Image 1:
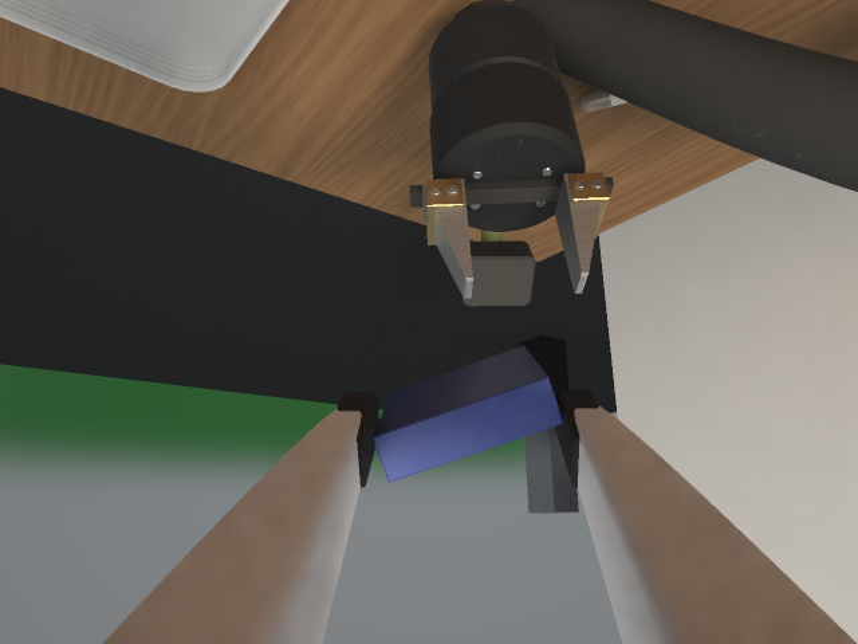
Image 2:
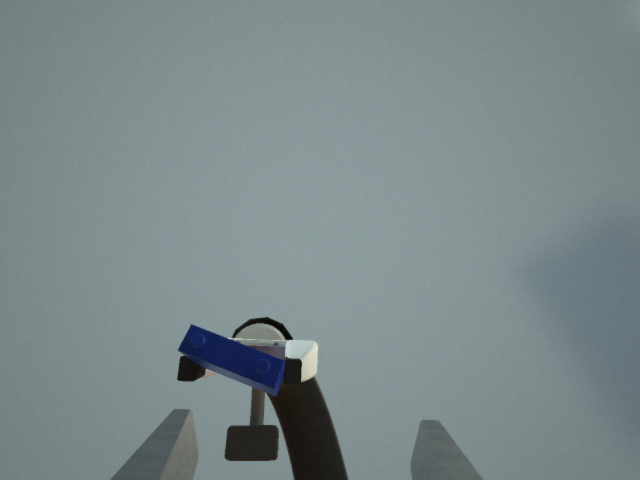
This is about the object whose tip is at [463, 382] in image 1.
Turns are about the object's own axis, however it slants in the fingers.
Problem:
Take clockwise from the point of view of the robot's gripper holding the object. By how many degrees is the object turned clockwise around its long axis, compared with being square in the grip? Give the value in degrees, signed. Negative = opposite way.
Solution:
-19

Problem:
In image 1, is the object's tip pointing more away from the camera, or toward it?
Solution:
Away
